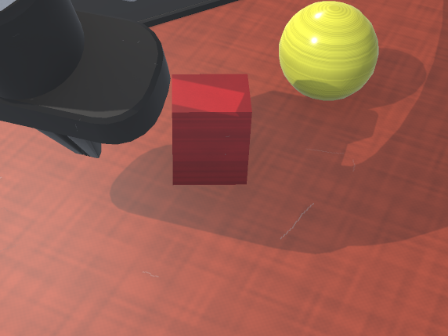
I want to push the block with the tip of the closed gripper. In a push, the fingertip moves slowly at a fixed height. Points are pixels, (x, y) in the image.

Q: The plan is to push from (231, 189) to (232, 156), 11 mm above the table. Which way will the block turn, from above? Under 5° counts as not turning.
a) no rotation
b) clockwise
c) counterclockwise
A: c
